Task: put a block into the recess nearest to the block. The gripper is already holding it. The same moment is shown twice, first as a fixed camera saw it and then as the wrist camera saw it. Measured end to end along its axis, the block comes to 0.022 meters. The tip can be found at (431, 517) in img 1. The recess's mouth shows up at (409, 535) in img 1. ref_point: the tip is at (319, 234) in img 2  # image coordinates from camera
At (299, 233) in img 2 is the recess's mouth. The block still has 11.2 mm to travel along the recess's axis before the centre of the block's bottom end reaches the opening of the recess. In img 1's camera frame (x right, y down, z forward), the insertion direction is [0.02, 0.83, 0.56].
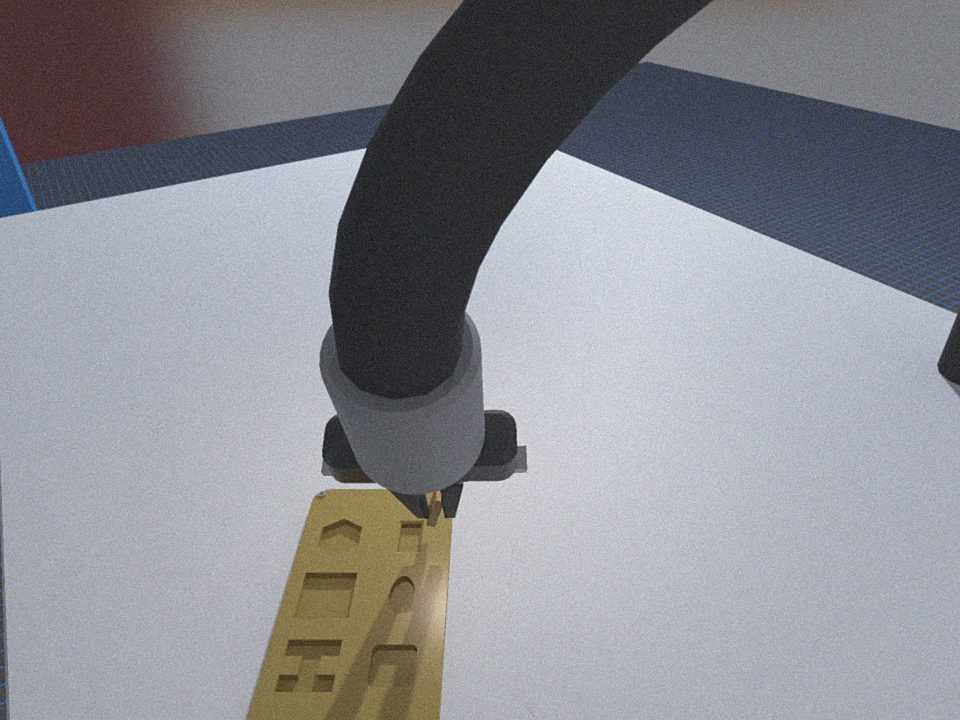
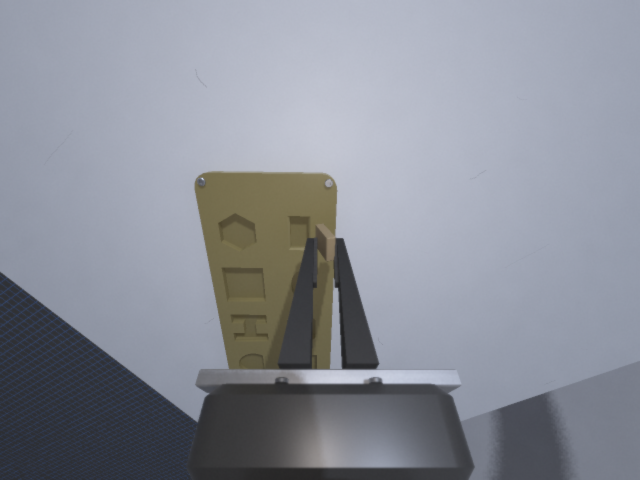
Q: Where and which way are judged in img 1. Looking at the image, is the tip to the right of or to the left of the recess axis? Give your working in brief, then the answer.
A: Tip at (431, 517), recess at (409, 535)
Gap along the axis ≈ 11.2 mm
Pushed straight in, it lands at (432, 530)
Its miss has a component of 23.2 px to the right
Scale that way ≈ 1.68 px/mm
Offset = 23.2 / 1.68 = 13.8 mm
=> Right
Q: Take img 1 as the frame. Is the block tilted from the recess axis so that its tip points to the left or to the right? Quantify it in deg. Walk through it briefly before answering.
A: Tip at (431, 517)
20 mm back along its center line: (439, 494)
If it were straight, that would be at (429, 493)
The difference has a component of 10.3 px to the right
At about 1.74 px/mm, that's 10.3 / 1.74 = 5.9 mm
Its back end leans asin(5.9 / 20) = 17° that way, so its tip points to the left
=> Left, 17 deg
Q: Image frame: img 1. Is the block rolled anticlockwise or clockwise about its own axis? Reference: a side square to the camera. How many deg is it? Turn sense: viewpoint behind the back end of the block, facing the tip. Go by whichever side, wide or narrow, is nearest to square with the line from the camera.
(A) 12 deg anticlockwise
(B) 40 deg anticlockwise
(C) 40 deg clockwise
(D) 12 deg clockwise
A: A
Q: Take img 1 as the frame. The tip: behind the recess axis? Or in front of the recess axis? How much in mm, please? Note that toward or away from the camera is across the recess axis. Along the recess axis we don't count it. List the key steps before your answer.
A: Img 1: tip at (431, 517), recess at (409, 535)
Img 2: tip at (319, 234), recess at (299, 233)
Let g be the gap along the axis, d the offset away from img 1's camera, and s the offset to the right in img 1
s ≈ 13.8 mm
In img 1 it looks 8.6 mm out along the axis: 0.67 g + 0.74 d - 0.02 s = 8.6
In img 2 it looks -1.9 mm out along the axis: 0.38 g - 0.86 d - 0.33 s = -1.9
Solving: g = 11.2 mm, d = 1.9 mm
=> Behind, 1.9 mm
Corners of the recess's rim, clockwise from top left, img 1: (401, 522), (421, 521), (418, 550), (396, 550)
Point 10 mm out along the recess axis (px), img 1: (408, 524)
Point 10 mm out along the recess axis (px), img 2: (298, 239)
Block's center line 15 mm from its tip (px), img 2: (326, 244)
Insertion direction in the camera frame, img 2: [0.00, -0.40, 0.92]
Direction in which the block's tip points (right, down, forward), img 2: [-0.30, -0.40, 0.87]
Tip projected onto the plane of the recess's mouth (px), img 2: (319, 228)
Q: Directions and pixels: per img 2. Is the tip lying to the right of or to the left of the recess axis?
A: Right
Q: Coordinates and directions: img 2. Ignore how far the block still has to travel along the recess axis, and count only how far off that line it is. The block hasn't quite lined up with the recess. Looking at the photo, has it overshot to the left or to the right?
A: It has overshot to the right.
